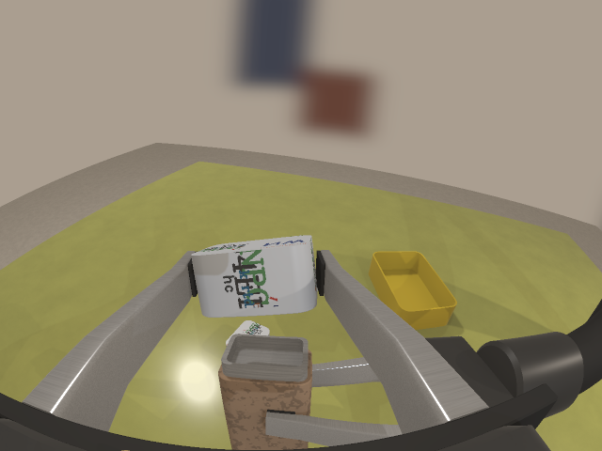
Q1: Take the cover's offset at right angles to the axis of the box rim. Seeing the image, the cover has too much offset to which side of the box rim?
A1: The left
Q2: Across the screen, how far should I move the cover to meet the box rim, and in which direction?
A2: 1.2 mm to the right
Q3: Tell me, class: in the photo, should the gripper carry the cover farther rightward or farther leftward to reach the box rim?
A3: It should carry it farther rightward.
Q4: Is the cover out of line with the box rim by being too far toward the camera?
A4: Yes
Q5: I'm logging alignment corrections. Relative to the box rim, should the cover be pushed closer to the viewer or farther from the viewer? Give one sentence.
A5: It should be pushed farther from the viewer.
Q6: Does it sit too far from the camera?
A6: No.
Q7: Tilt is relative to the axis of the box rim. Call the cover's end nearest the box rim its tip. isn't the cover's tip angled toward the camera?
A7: yes
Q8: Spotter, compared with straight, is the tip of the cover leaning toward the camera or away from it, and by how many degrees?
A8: Toward the camera, 8°
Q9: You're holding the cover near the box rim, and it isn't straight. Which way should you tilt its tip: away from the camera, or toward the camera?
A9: away
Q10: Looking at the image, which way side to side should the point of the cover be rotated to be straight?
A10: Left
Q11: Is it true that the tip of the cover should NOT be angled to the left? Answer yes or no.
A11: no
